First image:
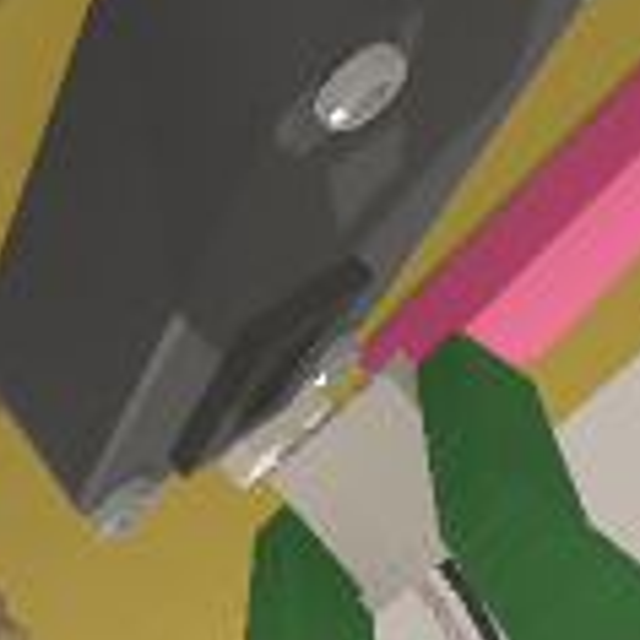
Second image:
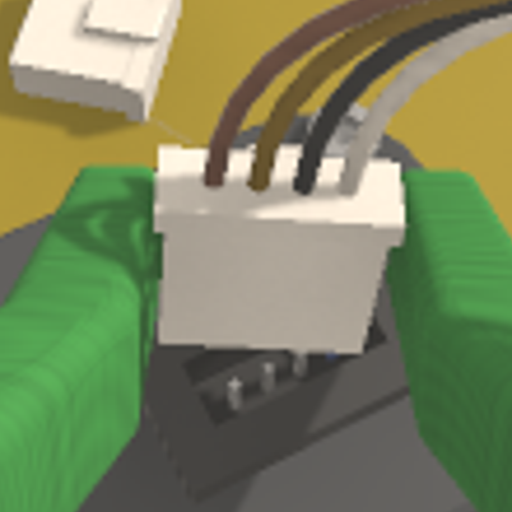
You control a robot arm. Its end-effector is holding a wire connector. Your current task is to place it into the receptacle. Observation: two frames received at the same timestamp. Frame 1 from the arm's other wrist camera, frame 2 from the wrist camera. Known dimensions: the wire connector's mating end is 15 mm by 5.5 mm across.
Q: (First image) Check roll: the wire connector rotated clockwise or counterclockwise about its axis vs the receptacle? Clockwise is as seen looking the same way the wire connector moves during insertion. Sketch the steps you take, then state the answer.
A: Across its leading end, its midline runs from (275, 462) to (391, 358)
Matched to the receptacle, that would run from (294, 439) to (374, 380)
So it's rolled about 28° clockwise
So: Clockwise
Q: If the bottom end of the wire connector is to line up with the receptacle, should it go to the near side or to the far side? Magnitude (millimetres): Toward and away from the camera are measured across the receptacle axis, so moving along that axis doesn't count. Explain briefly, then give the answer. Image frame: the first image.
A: The first image: leading end at (332, 411), receptacle at (278, 380)
The second image: leading end at (259, 321), receptacle at (285, 351)
Let g be the gap along the axis, d the offset away from the first image's camera, and s the offset to the right in the first image
s ≈ 1.9 mm
In the first image it looks 5.0 mm out along the axis: 0.98 g + 0.19 d = 5.0
In the second image it looks 2.1 mm out along the axis: 0.39 g + 0.84 d + 0.37 s = 2.1
Solving: g = 5.3 mm, d = -0.8 mm
So: Far side, 0.8 mm
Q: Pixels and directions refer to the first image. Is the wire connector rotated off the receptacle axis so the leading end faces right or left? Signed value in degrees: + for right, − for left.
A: -2
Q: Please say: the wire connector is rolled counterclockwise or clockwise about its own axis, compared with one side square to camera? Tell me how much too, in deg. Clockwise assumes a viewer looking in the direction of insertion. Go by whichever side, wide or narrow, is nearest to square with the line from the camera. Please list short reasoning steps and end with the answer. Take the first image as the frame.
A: Across its leading end, its midline runs from (275, 462) to (391, 358)
Square to the camera, that would run from (269, 473) to (394, 350)
So it's rolled about 27° counterclockwise
So: Counterclockwise, 27°
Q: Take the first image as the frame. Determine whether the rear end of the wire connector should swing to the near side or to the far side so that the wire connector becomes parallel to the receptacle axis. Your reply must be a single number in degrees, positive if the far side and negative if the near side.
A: -14
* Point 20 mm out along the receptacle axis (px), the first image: (429, 568)
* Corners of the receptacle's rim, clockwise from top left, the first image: (283, 351), (330, 319), (274, 406), (228, 438)
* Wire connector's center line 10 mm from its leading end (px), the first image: (411, 501)
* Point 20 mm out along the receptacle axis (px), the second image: (295, 230)
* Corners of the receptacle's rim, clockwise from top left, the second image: (181, 363), (351, 281), (388, 340), (215, 427)
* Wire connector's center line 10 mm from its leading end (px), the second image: (273, 232)
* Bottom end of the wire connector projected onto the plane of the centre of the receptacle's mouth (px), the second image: (259, 349)
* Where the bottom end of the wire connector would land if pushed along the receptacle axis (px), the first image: (294, 363)
